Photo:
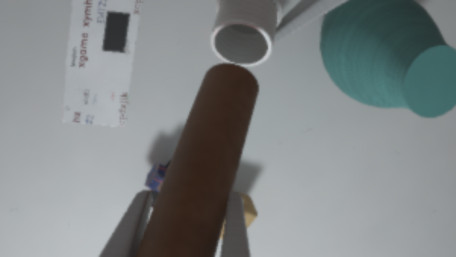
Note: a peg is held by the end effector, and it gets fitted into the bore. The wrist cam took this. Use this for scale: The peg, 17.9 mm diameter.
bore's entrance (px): x=240, y=44
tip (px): x=231, y=85
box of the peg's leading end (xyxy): [203, 62, 258, 106]
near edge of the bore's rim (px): x=245, y=25
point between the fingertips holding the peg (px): x=190, y=196
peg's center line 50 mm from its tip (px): x=189, y=212
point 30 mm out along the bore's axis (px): x=225, y=110
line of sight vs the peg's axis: 41.2°
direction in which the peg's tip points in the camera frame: [0.17, -0.78, 0.60]
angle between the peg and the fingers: 10.7°
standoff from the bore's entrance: 19.4 mm
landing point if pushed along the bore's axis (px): x=240, y=45
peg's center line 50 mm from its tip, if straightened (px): x=200, y=226
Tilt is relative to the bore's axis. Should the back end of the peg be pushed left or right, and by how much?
Right, 3.8°
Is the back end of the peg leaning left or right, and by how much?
Left, 3.8°
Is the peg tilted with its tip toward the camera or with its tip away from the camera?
It's tilted 6.5° with its tip away from the camera.
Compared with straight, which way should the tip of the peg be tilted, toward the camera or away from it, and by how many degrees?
Toward the camera, 6.5°
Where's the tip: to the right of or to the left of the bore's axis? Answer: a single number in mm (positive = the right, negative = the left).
-0.1
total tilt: 7.5°
